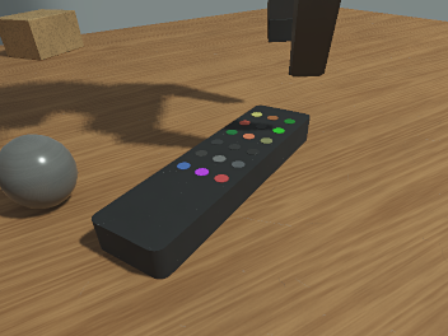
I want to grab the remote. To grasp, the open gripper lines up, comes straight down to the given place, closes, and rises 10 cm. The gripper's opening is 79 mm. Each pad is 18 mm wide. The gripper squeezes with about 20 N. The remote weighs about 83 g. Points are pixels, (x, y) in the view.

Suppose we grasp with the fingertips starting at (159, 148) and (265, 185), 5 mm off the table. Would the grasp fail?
No.
